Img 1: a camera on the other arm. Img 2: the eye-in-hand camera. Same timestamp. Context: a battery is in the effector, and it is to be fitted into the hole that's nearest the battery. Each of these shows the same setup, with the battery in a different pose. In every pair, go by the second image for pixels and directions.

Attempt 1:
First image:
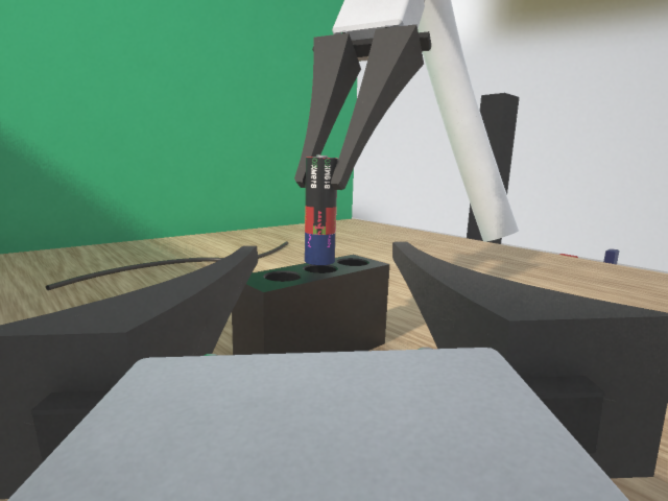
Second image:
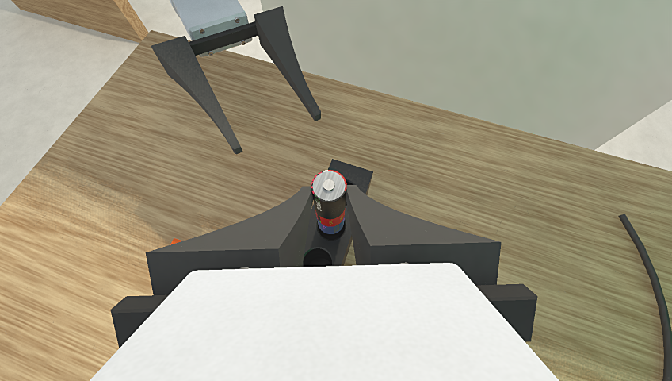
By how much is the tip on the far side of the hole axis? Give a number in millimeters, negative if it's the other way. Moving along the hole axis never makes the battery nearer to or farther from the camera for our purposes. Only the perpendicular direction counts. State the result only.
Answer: 1.9
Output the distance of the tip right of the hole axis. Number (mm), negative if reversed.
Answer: -0.2
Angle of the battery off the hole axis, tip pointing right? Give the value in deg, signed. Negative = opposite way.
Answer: 0

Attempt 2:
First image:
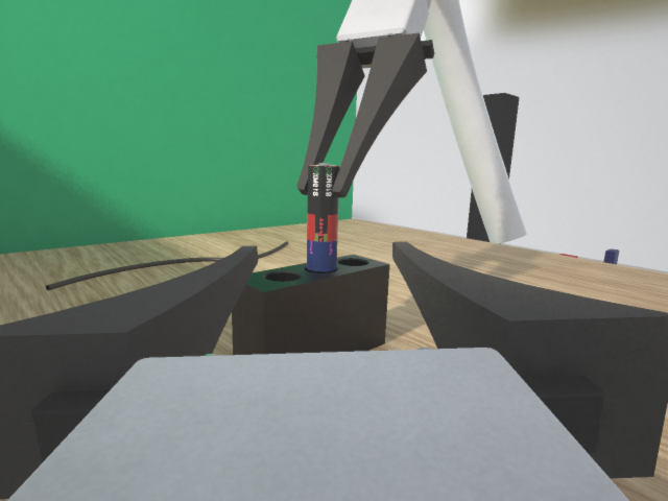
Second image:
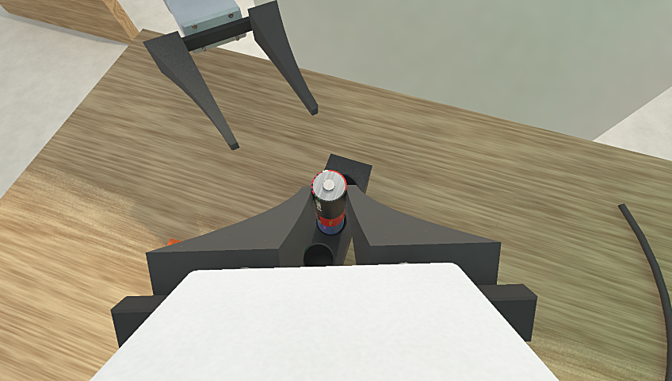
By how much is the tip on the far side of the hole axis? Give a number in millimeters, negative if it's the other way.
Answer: -0.5
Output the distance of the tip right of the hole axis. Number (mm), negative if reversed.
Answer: -0.6
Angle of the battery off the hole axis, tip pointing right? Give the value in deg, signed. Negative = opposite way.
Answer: 0

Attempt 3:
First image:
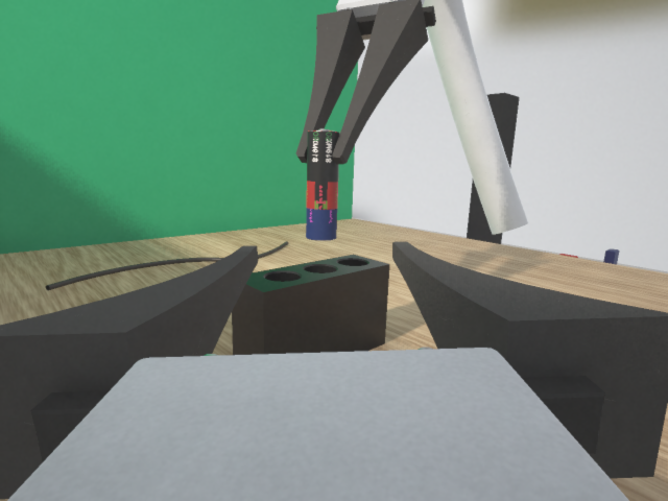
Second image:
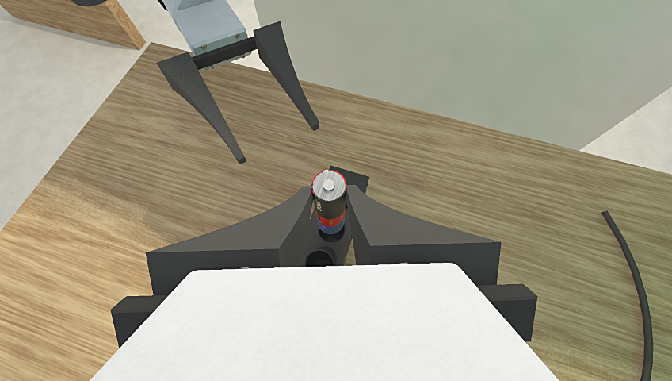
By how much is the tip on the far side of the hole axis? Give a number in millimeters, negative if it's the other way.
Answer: 0.0
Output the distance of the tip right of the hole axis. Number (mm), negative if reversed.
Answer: 0.0
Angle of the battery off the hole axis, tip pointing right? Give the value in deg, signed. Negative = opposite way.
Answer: 0

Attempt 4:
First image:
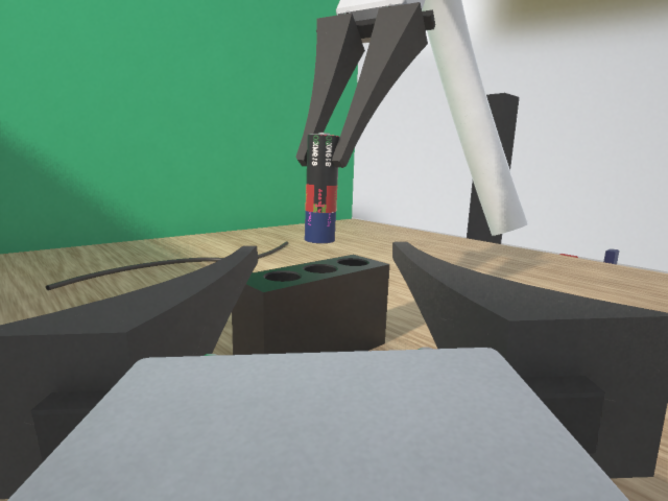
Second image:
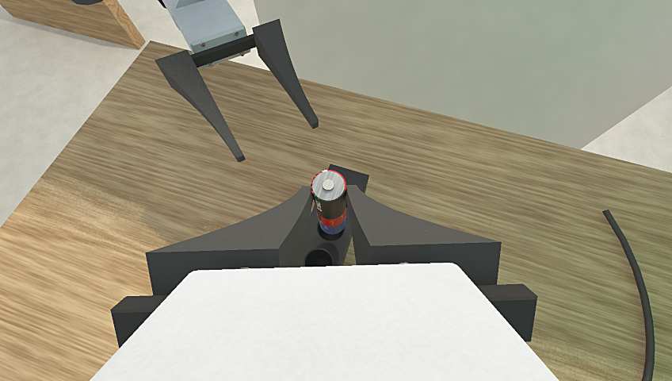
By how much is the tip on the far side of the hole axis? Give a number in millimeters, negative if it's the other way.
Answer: -0.9
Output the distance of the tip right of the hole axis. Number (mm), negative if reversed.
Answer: 1.7
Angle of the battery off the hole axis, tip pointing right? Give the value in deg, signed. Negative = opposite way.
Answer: 1

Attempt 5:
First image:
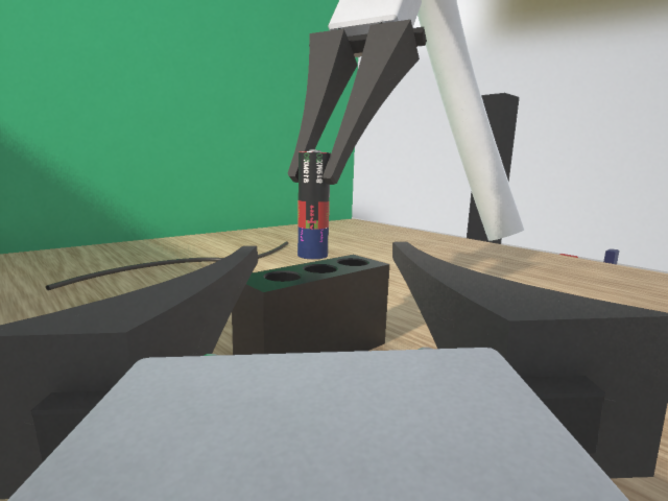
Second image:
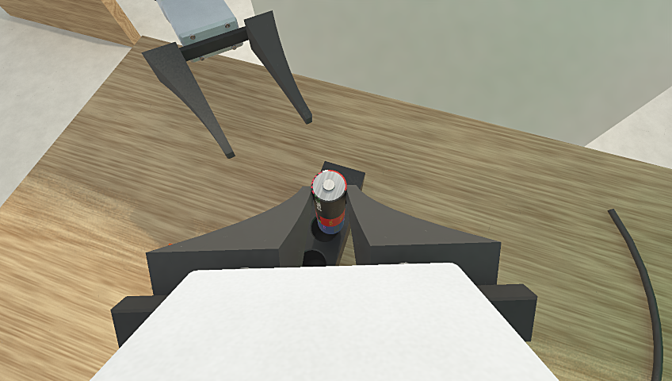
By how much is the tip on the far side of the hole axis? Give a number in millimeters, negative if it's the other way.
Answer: 1.8
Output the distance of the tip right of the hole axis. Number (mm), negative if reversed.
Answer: 5.3
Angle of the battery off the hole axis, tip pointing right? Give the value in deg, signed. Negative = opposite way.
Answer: 0
